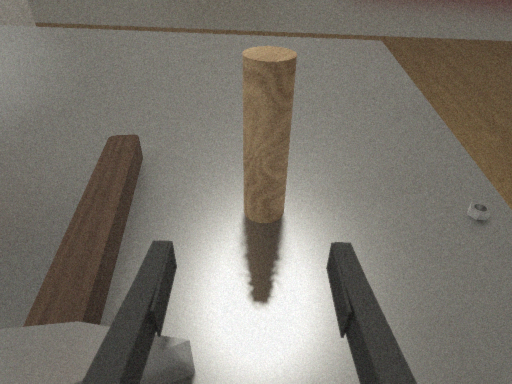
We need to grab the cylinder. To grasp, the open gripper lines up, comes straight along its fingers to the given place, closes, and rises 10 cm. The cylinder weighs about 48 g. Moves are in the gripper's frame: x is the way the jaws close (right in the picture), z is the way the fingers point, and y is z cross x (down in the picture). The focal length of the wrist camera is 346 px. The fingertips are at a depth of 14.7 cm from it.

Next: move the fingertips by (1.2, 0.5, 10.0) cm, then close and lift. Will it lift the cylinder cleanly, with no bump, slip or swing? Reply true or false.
true

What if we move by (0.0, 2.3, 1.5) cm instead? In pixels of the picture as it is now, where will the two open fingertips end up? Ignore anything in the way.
(186, 264) and (317, 265)

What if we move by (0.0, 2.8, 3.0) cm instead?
(191, 249) and (311, 250)

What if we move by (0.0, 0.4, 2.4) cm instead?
(185, 222) and (318, 224)

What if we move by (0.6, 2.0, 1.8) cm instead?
(199, 255) and (329, 256)

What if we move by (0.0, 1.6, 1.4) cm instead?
(184, 255) and (318, 256)

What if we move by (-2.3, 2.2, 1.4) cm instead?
(139, 263) and (271, 265)

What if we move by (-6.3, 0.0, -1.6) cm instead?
(2, 283) and (172, 284)

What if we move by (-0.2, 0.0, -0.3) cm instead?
(168, 258) and (324, 260)
